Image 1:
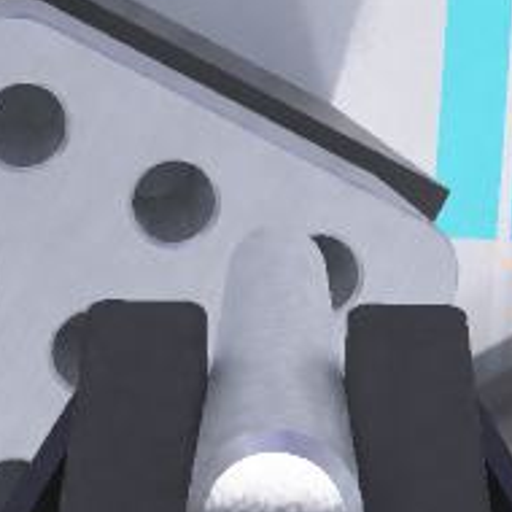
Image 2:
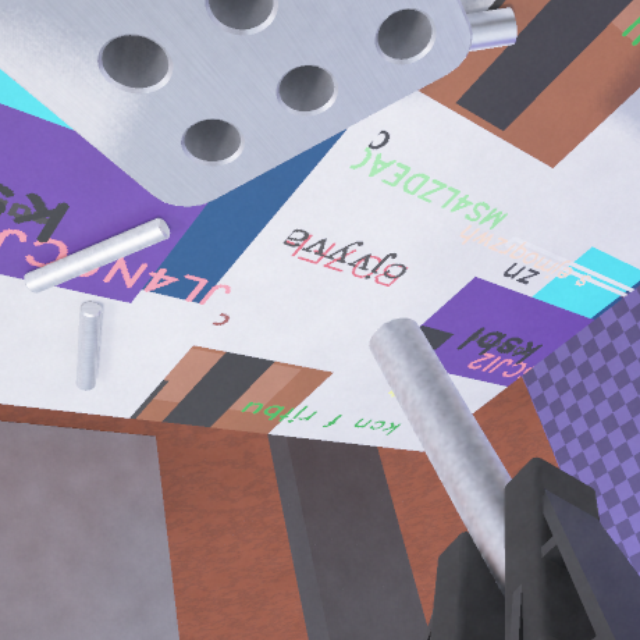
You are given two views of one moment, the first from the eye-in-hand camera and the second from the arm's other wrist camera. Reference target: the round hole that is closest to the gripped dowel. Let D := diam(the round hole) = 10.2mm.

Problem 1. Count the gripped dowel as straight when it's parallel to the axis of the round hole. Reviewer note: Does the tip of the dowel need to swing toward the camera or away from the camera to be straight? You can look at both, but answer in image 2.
The tip needs to swing 5° toward the camera.
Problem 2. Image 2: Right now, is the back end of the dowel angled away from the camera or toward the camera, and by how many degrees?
Toward the camera, 5 degrees
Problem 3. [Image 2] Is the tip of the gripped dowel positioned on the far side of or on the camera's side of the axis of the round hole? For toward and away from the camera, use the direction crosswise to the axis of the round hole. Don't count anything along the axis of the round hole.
far side
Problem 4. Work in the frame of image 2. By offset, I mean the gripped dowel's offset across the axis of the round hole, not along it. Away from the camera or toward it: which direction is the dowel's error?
Away from the camera.
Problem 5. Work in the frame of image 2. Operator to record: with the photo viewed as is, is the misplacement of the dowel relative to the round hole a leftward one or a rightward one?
Rightward
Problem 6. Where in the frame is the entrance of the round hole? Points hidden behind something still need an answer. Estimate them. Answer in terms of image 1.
(174, 202)
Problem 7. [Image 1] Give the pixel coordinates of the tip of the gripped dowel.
(277, 271)
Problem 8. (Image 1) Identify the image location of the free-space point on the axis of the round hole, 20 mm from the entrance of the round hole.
(194, 242)
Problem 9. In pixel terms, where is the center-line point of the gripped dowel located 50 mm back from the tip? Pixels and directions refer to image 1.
(275, 461)
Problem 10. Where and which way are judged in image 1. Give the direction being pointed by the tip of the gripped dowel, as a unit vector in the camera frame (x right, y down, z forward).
[0.03, 0.00, 1.00]
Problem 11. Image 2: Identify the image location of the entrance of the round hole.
(307, 91)
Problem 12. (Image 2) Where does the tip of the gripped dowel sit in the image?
(392, 333)
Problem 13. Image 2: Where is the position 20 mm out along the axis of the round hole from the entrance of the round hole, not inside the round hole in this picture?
(330, 166)
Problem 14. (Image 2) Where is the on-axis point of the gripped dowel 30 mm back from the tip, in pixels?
(479, 486)
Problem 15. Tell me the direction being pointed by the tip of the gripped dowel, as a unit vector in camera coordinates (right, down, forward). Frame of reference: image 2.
[-0.46, -0.71, 0.54]
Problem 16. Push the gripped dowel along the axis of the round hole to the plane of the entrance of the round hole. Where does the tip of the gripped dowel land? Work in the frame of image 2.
(322, 114)
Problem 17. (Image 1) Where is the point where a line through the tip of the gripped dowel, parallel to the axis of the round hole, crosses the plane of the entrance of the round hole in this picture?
(202, 158)
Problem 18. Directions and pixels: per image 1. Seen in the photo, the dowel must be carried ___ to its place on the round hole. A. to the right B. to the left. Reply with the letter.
B
